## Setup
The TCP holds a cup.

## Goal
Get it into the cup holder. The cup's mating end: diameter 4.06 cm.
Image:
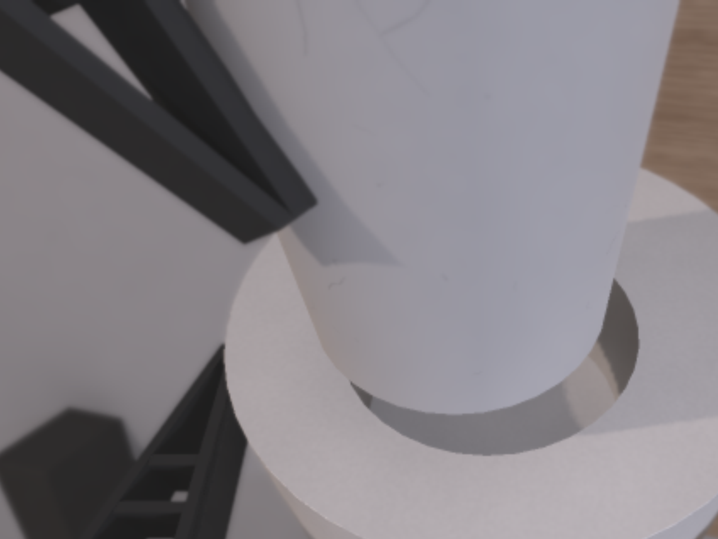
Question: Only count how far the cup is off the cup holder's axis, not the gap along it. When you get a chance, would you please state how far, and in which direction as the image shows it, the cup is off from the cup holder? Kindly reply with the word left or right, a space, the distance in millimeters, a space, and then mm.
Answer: left 4.1 mm
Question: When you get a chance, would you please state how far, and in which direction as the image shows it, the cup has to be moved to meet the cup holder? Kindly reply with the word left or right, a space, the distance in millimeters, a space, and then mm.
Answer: right 4.1 mm
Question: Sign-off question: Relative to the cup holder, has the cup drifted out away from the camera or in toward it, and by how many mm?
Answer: In toward the camera, 2.2 mm
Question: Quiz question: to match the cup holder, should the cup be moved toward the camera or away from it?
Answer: Away from it
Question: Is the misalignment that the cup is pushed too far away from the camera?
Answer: No
